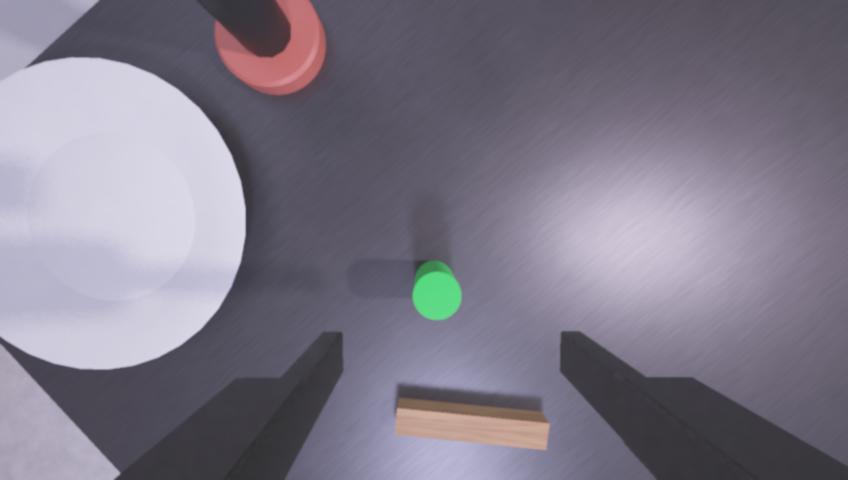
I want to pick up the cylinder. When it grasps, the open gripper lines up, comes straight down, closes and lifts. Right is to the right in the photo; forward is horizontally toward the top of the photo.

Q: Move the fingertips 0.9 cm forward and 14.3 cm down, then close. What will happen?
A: It's held firmly, and lifts cleanly.

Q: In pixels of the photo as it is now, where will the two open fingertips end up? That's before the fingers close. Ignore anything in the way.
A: (385, 275) and (490, 275)

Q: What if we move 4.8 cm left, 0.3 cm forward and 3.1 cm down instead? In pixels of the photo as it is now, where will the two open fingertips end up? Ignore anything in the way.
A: (264, 322) and (440, 321)

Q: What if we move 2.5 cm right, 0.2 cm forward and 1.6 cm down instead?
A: (405, 334) and (599, 334)
